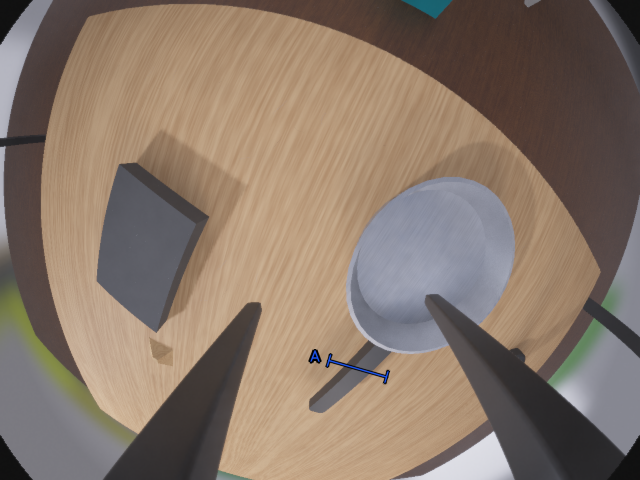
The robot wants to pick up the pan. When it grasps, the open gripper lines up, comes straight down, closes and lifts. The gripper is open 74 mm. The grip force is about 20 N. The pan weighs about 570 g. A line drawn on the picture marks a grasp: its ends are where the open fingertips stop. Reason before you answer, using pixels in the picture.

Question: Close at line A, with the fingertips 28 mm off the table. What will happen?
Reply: Open fingertips: (328, 360) and (386, 376)
Way in: clear.
The fingers overlap it by 5 mm from their tips.
Width at the pads: 21 mm
Once gripped, the pads press on it head-on.
Weight: about 570 g
Center of mass: (425, 276), 117 mm horizontally from the middle of where it's gripped
That's more twist than the pads can resist.
Answer: It swings in the fingers, since they grip too far from its center of mass.
